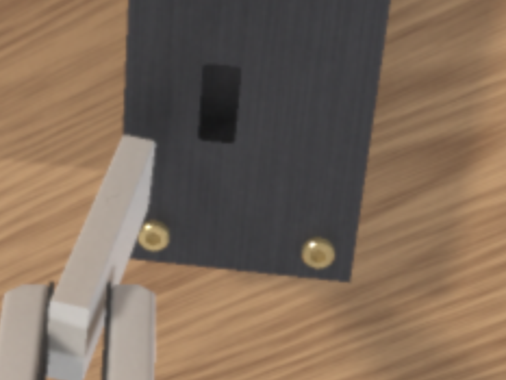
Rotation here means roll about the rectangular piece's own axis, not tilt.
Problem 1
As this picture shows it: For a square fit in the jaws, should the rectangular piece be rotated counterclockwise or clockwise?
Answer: Counterclockwise
